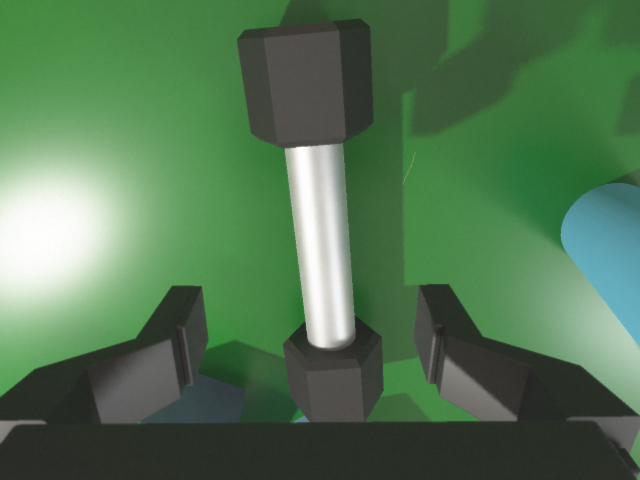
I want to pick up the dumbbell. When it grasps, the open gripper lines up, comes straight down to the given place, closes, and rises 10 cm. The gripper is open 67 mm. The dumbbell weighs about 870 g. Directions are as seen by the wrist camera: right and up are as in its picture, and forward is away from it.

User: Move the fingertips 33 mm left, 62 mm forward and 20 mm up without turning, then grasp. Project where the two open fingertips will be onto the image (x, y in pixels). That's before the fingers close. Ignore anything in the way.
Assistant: (167, 247) and (315, 247)

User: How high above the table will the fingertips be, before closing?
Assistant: 21 mm

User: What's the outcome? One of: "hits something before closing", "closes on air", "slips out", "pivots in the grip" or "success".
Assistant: hits something before closing
